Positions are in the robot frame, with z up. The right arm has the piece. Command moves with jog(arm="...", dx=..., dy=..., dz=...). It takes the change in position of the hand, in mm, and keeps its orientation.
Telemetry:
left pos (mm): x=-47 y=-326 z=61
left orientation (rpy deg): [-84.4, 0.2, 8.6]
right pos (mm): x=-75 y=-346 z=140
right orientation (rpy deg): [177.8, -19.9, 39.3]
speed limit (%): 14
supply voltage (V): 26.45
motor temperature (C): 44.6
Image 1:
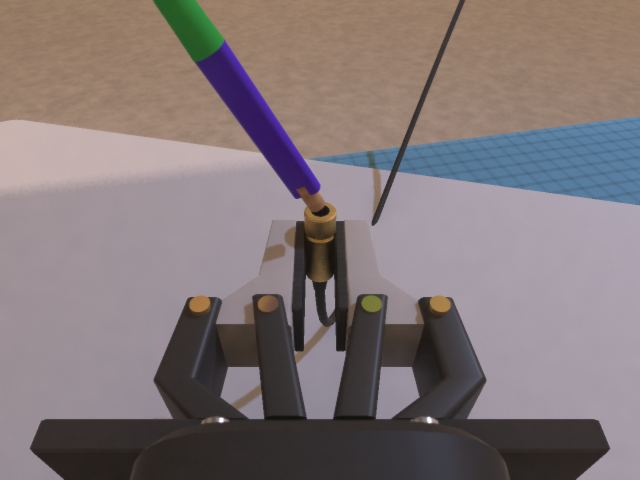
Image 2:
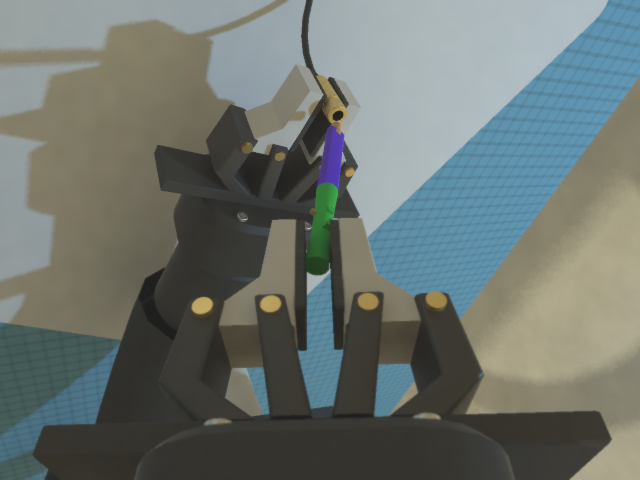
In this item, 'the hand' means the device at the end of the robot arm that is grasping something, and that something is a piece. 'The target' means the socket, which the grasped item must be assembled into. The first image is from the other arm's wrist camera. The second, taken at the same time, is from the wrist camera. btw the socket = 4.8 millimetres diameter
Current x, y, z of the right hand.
x=-75 y=-346 z=140
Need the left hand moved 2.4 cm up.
jog(arm="left", dx=0, dy=0, dz=24)
